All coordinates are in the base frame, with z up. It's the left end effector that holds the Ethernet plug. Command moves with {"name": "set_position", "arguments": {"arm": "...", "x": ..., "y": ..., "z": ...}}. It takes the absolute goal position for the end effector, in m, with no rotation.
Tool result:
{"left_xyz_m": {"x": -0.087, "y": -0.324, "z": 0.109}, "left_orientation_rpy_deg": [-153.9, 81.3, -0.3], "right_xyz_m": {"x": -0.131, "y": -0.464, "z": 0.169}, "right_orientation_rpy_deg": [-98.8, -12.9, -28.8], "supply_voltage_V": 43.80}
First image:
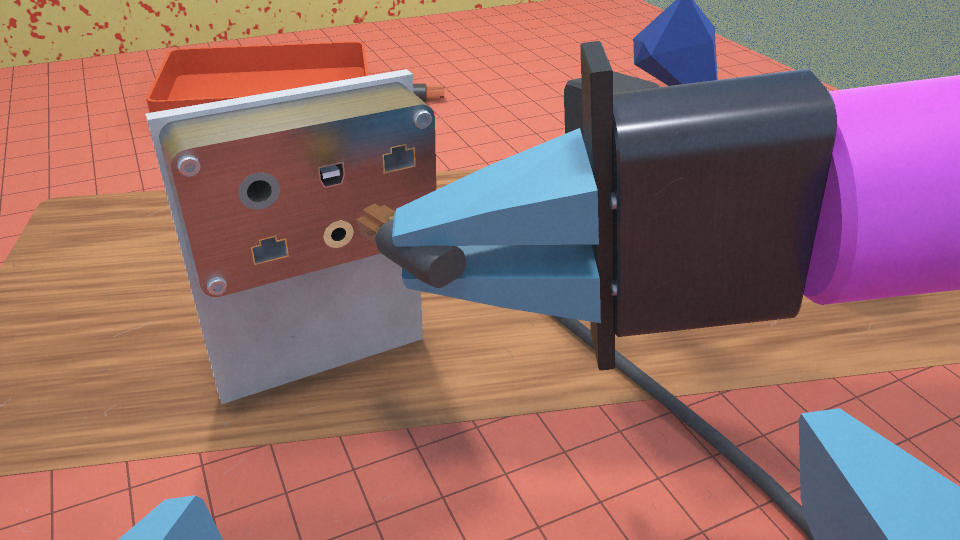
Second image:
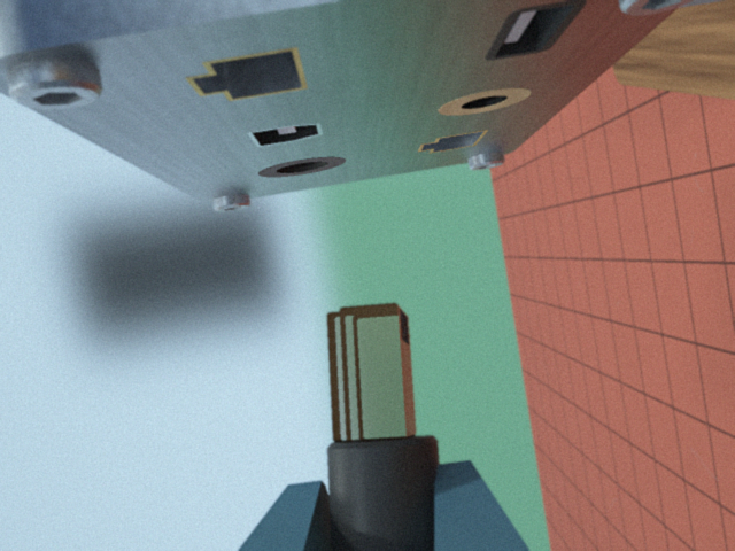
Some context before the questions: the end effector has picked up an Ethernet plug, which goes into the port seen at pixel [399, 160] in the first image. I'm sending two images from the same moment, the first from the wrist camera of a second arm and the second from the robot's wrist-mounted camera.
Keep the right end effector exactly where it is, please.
{"name": "set_position", "arguments": {"arm": "right", "x": -0.131, "y": -0.464, "z": 0.169}}
